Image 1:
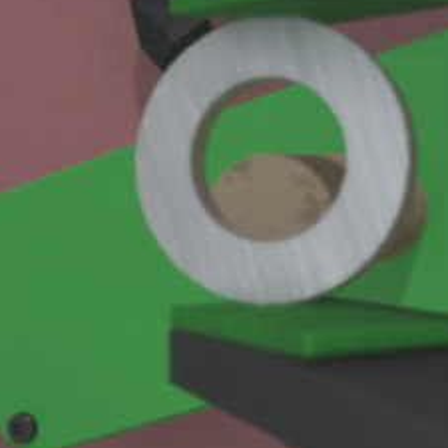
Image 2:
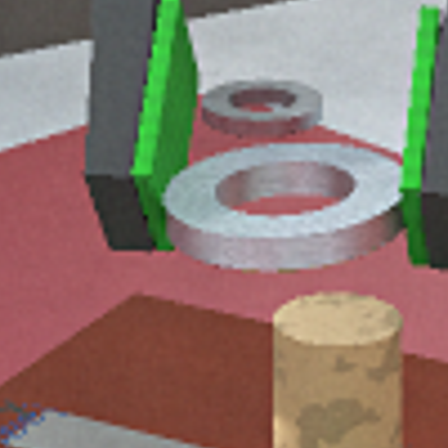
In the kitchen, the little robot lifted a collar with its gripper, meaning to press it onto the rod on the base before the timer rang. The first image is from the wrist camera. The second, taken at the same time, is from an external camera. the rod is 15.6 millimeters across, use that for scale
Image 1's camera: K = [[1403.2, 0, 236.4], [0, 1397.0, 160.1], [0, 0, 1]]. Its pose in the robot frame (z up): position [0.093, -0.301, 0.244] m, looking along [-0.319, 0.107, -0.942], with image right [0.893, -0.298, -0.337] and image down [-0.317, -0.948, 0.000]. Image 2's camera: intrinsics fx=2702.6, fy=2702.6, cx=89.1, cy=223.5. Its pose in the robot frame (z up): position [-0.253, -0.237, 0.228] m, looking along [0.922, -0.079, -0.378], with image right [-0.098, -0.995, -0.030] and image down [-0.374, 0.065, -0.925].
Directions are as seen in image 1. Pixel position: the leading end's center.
[281, 161]
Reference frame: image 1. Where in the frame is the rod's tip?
[268, 222]
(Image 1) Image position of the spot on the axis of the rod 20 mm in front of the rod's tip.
[205, 230]
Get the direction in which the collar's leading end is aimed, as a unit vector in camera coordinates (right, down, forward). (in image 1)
[0.36, 0.06, 0.93]
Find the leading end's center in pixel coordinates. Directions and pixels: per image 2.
[287, 221]
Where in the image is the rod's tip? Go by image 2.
[337, 319]
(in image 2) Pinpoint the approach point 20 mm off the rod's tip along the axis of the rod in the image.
[338, 165]
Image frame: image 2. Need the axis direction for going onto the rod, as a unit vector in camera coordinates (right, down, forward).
[0.03, 0.93, 0.38]
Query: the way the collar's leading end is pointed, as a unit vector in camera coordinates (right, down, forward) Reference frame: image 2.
[0.10, 0.92, 0.39]
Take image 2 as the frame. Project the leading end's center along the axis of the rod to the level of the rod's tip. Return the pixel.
[287, 299]
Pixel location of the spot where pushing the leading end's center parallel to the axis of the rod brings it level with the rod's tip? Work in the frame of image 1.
[309, 161]
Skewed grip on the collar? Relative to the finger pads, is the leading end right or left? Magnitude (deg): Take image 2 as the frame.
Hard to tell from this view: probably between 9° left and 21° right. I'd look again from closer, or from another side.
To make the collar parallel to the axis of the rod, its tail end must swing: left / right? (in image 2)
Right
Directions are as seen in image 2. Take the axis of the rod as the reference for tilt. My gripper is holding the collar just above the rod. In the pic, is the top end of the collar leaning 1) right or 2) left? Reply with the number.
2
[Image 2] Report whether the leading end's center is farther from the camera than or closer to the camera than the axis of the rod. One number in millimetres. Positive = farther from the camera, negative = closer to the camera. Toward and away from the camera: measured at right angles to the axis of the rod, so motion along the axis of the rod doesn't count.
6
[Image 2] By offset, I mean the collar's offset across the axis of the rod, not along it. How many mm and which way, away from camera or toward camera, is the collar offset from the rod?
6 mm away from the camera.
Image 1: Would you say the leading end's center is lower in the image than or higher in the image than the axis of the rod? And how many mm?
Higher, 7 mm
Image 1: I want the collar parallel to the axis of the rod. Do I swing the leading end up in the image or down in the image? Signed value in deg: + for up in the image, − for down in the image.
4
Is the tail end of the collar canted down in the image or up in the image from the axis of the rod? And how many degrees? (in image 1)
Up, 4°
